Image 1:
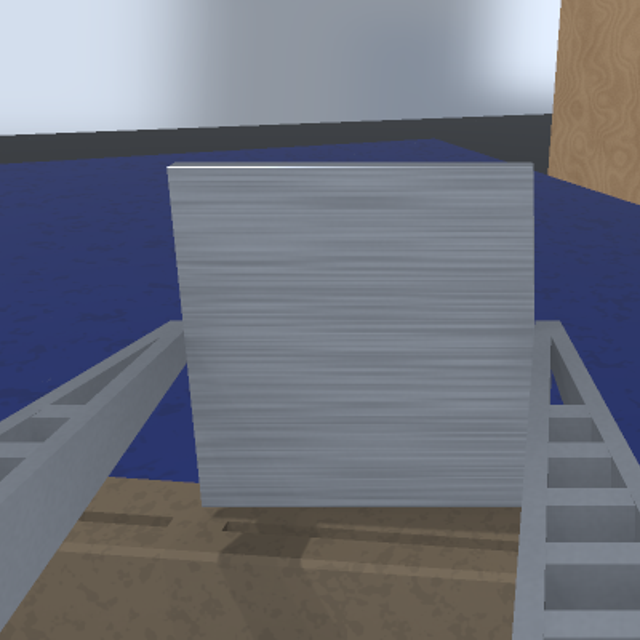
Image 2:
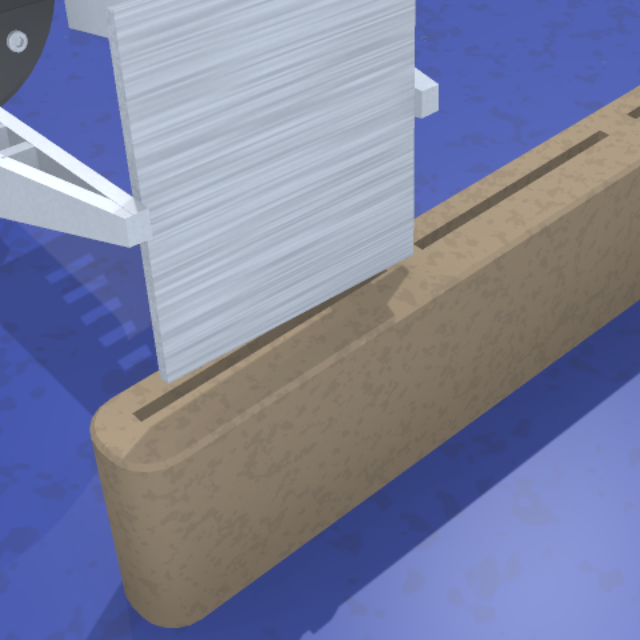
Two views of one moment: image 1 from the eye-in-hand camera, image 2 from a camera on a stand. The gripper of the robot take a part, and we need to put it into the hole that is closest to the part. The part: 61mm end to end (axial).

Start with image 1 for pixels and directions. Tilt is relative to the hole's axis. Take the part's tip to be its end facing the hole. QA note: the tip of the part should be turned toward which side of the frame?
Left
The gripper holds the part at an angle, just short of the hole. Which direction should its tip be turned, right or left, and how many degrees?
Left, 6 degrees
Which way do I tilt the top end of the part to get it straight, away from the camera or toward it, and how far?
Away from the camera, 7 degrees
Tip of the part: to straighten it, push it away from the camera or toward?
Toward
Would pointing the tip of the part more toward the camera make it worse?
No
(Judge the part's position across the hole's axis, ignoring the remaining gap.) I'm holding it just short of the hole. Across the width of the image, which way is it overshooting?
To the left.
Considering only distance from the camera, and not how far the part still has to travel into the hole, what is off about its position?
It is too far from the camera
